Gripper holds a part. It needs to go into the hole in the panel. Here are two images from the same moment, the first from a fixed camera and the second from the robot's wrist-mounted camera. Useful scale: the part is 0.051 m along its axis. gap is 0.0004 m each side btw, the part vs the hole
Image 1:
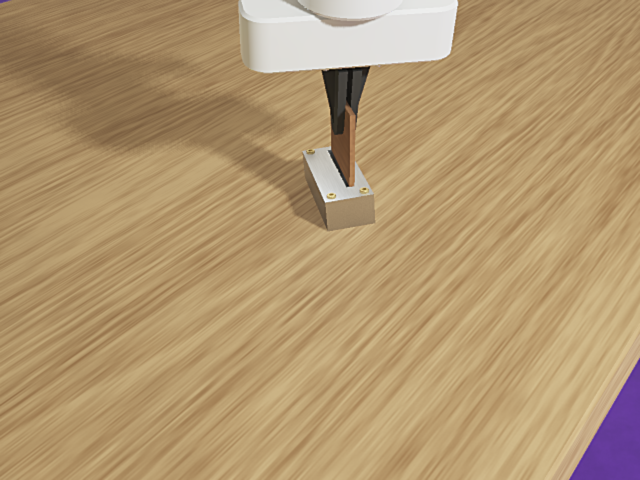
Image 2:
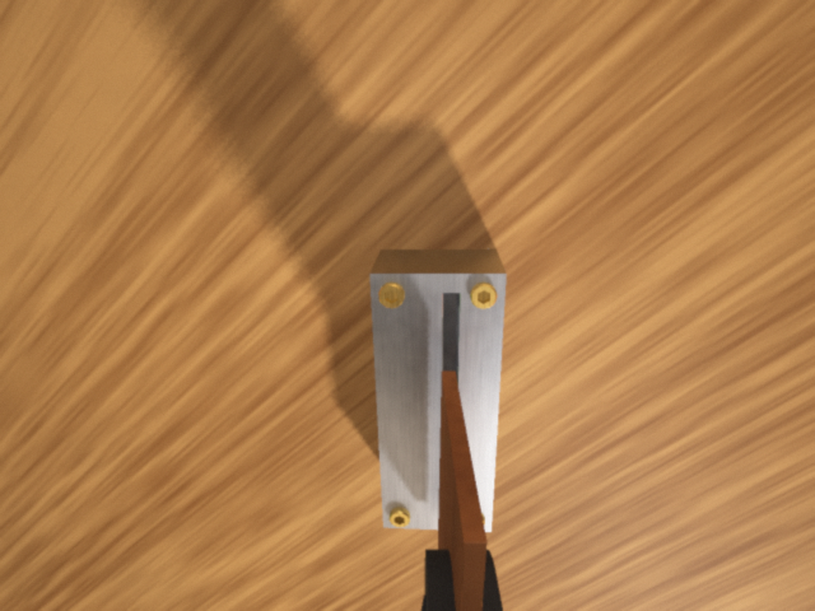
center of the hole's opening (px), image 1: (339, 167)
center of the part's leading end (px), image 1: (342, 166)
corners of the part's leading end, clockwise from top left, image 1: (330, 148), (335, 148), (354, 186), (349, 187)
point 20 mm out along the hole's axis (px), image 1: (337, 142)
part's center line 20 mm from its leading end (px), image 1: (342, 140)
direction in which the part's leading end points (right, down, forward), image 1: [0.01, 0.86, 0.52]
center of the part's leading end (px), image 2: (445, 470)
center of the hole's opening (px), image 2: (449, 401)
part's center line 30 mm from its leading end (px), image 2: (455, 567)
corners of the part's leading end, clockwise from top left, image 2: (441, 370), (455, 370), (449, 554), (437, 554)
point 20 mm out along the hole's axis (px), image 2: (451, 447)
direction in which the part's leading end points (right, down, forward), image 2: [0.00, -0.37, 0.93]
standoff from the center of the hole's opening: 8.6 mm
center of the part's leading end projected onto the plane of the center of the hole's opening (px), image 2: (445, 450)
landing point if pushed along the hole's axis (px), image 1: (342, 177)
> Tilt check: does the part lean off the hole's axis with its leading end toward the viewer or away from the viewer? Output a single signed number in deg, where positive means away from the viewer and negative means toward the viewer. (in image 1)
-1
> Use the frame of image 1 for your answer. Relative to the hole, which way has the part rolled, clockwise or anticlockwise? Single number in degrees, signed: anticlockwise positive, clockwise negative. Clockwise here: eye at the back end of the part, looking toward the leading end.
-1
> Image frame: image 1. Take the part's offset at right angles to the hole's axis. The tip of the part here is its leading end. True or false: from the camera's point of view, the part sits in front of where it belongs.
True
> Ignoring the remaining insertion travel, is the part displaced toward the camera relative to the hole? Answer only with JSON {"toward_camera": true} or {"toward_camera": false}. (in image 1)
{"toward_camera": true}
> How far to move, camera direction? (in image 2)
16.9 mm toward the camera.
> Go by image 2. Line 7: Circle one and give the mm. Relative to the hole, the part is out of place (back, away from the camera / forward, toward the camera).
Back, away from the camera, 16.9 mm
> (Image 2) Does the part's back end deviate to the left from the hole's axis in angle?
no
